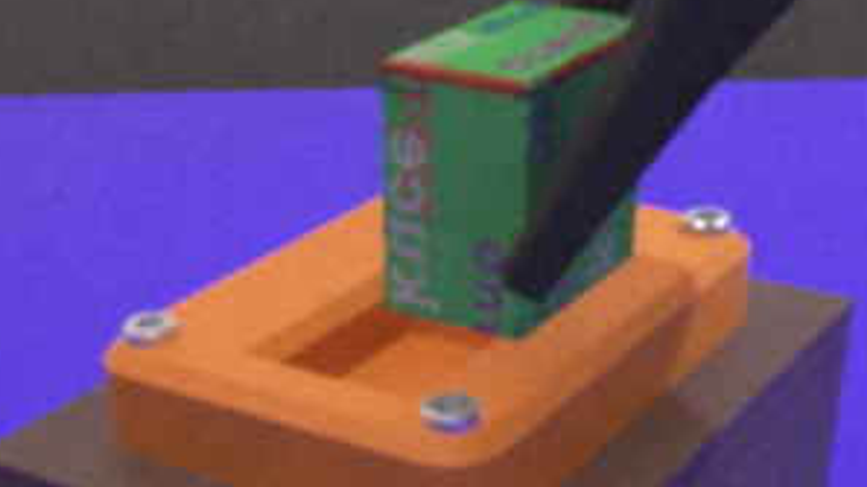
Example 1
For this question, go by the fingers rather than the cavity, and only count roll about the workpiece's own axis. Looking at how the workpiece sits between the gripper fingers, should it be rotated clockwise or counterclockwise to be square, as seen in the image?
Counterclockwise
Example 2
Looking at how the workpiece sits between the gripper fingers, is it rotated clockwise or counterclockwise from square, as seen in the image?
Clockwise
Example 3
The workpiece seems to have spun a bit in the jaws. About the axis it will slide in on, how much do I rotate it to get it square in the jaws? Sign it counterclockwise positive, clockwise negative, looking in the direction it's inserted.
31°
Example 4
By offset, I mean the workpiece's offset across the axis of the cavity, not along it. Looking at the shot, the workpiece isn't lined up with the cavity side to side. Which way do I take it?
Left
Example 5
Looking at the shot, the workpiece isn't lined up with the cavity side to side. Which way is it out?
Right
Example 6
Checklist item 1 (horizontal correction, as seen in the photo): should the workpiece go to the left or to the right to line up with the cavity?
Left
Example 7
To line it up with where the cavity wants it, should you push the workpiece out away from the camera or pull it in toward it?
Push out
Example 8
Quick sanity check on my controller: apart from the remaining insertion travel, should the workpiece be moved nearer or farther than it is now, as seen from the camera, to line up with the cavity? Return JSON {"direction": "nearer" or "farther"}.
{"direction": "farther"}
